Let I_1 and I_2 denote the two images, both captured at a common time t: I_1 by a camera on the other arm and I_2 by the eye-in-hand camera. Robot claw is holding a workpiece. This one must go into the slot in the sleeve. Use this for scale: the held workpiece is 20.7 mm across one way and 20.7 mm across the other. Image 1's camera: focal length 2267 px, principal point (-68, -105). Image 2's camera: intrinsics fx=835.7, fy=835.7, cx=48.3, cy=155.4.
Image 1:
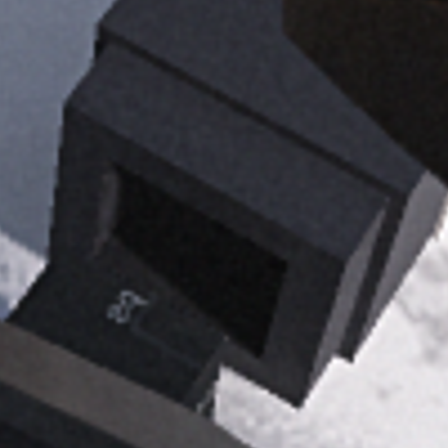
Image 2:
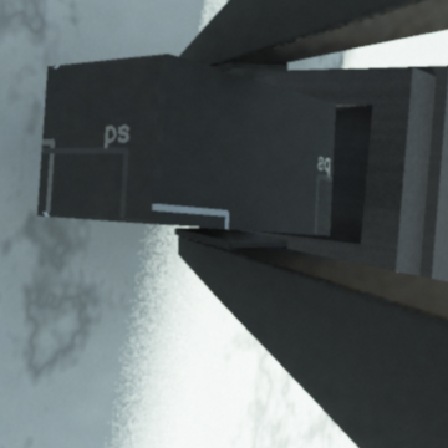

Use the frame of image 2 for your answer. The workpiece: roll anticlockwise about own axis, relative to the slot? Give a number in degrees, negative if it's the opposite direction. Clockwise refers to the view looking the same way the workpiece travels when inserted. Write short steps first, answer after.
Across its tip, its midline runs from (272, 228) to (278, 110)
Matched to the slot, that would run from (270, 227) to (280, 110)
So it's rolled about 3° anticlockwise
So: +3
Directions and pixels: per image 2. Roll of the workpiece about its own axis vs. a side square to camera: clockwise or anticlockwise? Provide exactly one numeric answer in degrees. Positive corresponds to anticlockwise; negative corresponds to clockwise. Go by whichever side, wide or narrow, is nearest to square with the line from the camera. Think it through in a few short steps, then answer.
Across its tip, its midline runs from (272, 228) to (278, 110)
Square to the camera, that would run from (265, 227) to (285, 111)
So it's rolled about 8° anticlockwise
So: +8
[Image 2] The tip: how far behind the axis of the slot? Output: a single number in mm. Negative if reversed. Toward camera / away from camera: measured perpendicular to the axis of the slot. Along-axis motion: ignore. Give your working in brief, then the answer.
Image 2: tip at (275, 169), slot at (302, 170)
Image 1: tip at (140, 332), slot at (185, 260)
Let g be the gap along the axis, d the offset away from image 2's camera, and s the offset downward in image 2
s ≈ 0.6 mm
In image 2 it looks 4.2 mm out along the axis: 0.48 g + 0.88 d = 4.2
In image 1 it looks 9.5 mm out along the axis: 0.88 g + 0.47 d - 0.05 s = 9.5
Solving: g = 11.7 mm, d = -1.6 mm
So: -1.6
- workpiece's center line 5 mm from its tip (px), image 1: (116, 365)
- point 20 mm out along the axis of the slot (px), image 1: (94, 391)
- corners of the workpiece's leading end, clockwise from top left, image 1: (68, 244), (222, 332), (209, 416), (64, 331)
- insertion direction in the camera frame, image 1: [0.57, -0.64, 0.52]
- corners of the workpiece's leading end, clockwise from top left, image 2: (227, 112), (333, 108), (328, 231), (221, 224)
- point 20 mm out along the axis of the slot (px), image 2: (240, 159)
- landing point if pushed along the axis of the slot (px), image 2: (308, 174)
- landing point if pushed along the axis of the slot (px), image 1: (191, 258)
